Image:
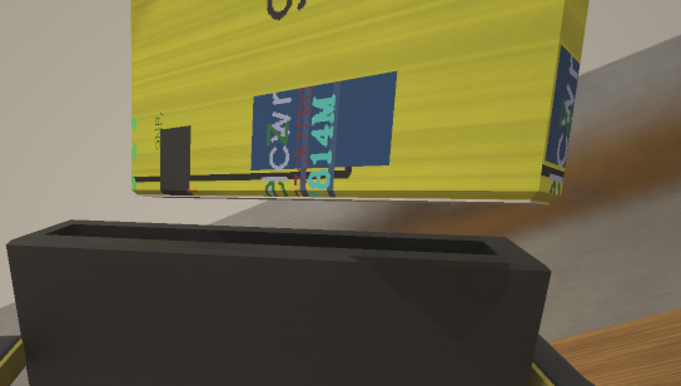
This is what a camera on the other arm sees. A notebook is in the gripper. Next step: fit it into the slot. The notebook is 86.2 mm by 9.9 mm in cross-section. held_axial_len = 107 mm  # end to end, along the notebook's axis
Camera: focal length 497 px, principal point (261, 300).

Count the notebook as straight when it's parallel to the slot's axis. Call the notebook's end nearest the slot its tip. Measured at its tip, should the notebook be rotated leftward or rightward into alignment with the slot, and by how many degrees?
Rightward, 2°

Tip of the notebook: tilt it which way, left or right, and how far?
2° to the right

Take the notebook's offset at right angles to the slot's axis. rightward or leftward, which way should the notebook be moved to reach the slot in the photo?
leftward

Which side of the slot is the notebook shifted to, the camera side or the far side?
The camera side, 7.6 mm.

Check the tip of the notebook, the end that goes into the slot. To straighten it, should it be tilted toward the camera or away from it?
Away from it

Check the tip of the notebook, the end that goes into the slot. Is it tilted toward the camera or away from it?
Toward the camera

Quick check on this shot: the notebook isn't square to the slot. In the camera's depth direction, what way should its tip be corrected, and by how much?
Away from the camera, 9°
